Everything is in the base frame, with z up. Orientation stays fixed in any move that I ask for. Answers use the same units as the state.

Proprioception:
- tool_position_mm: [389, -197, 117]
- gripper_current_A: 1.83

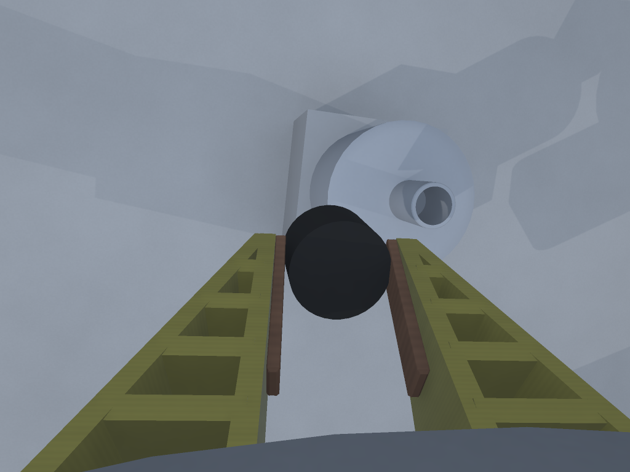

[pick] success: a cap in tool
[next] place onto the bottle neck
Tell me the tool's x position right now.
389 mm
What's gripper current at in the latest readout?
1.83 A
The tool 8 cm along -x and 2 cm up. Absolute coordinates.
[309, -197, 137]
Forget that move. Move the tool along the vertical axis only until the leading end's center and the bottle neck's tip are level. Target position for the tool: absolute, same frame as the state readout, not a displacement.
[389, -197, 99]
